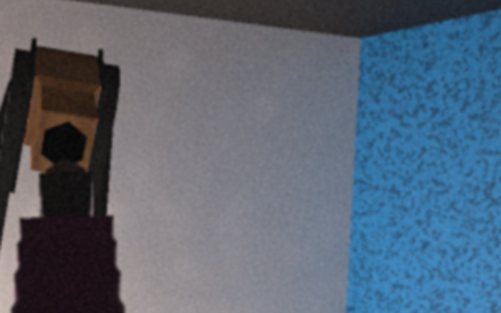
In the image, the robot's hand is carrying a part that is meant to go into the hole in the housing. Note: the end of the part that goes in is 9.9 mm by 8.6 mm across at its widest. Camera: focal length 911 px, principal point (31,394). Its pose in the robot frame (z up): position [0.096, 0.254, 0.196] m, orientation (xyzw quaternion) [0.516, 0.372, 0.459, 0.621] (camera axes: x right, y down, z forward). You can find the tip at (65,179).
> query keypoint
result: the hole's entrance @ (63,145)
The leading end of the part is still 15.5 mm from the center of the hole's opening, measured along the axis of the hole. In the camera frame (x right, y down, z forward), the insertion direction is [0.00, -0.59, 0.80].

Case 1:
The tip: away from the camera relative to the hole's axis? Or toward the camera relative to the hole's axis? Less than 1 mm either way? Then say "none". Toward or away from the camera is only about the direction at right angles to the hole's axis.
Away
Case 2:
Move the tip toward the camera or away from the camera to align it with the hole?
Toward
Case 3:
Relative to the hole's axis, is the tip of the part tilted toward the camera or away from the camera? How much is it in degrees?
2.4° away
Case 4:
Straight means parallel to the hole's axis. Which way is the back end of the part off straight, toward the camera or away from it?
Toward the camera, by 2.4°.
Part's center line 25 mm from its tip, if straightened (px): (69,231)
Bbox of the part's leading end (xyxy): [46, 159, 84, 198]
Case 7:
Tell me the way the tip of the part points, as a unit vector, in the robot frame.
[0.89, -0.25, -0.39]
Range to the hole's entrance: 21.5 cm
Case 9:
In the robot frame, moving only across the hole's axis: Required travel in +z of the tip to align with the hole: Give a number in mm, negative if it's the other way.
-1.4
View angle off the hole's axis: 21.2°
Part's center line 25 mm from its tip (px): (66,226)
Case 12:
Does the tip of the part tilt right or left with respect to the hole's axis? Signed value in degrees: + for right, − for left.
+1.1
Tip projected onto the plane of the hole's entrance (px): (64,152)
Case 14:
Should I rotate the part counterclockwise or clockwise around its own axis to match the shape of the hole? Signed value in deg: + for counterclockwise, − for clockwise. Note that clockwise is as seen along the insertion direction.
-11.4
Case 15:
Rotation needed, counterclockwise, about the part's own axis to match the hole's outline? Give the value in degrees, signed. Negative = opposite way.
-11.4
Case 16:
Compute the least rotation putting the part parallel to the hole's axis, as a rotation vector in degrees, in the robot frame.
[0, 2, -1]
